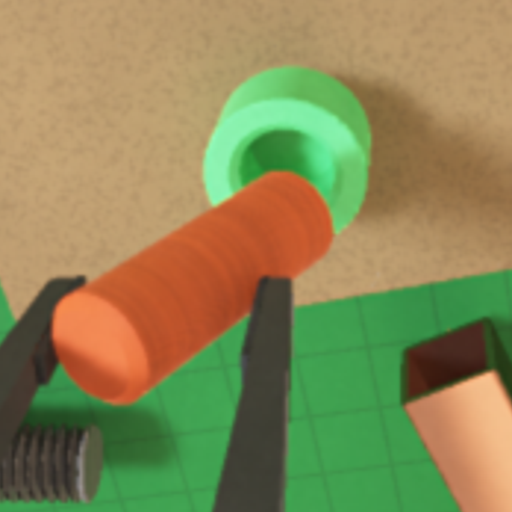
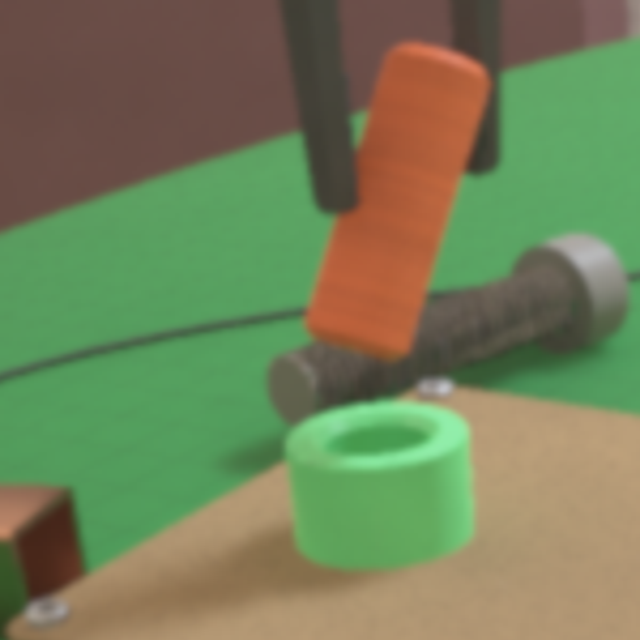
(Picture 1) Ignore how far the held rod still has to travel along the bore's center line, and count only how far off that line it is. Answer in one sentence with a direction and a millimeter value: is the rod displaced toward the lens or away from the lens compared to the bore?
It is displaced 0.8 mm toward the lens.

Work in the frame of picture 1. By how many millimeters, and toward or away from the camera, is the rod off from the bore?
0.8 mm toward the camera.

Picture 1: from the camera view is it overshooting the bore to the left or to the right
to the right

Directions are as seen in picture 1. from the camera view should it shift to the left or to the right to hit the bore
to the left

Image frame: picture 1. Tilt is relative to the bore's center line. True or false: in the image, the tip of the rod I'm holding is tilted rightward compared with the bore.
True

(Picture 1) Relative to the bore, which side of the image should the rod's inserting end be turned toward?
Left
